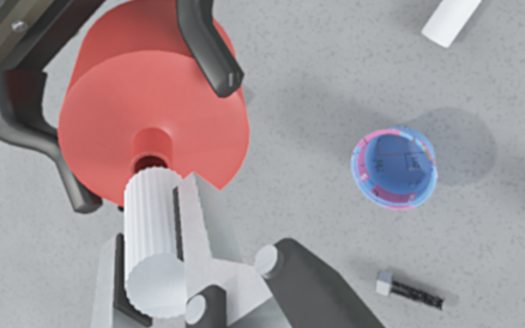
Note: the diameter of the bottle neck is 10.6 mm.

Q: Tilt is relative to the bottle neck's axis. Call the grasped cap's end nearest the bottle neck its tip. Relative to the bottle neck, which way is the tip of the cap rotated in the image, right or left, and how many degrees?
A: Left, 5 degrees

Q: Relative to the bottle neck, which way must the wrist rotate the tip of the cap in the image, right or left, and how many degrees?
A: Right, 5 degrees

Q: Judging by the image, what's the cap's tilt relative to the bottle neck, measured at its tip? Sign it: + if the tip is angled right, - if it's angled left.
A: -5°

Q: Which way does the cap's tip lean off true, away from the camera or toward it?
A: Away

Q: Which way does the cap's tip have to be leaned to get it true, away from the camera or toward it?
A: Toward

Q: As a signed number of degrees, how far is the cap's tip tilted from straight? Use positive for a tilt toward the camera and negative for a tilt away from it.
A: -7°

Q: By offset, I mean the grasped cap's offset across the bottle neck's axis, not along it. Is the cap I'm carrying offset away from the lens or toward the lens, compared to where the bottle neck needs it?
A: It's offset away from the lens.

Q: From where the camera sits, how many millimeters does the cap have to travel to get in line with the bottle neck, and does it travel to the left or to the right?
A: 1.6 mm, to the left

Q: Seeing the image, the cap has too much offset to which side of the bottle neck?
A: The right
